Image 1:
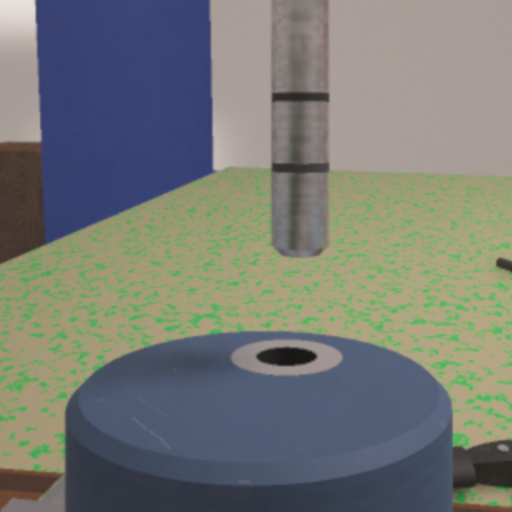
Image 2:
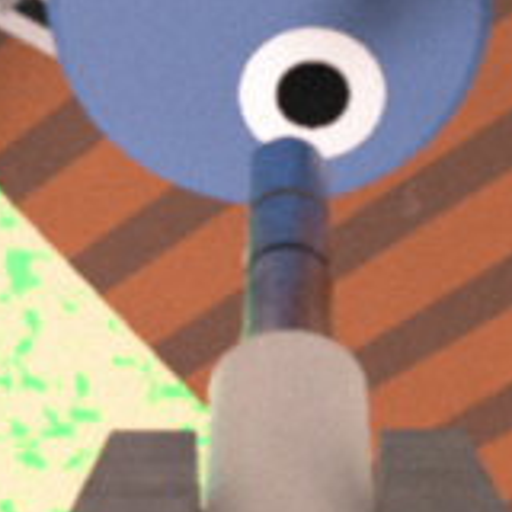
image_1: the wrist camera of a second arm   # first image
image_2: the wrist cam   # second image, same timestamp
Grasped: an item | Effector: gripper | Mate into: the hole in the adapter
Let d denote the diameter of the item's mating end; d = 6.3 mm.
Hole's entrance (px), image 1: [286, 356]
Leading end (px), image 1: [300, 253]
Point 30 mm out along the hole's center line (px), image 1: [286, 86]
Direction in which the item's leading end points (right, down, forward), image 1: [0.00, 1.00, 0.00]
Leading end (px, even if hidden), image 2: [288, 163]
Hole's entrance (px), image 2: [312, 95]
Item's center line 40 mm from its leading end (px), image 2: [288, 495]
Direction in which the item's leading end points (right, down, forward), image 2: [0.00, -0.65, 0.76]
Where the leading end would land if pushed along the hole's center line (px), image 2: [288, 95]
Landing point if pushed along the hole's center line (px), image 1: [300, 361]
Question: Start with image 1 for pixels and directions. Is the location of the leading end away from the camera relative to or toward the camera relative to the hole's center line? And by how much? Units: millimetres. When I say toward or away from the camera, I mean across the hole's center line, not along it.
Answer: Toward, 1.5 mm
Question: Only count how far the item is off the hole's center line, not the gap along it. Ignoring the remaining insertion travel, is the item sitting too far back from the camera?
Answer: No.
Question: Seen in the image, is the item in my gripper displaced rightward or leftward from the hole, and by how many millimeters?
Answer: Rightward, 1.5 mm
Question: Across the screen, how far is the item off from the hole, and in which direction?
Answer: 1.5 mm to the right
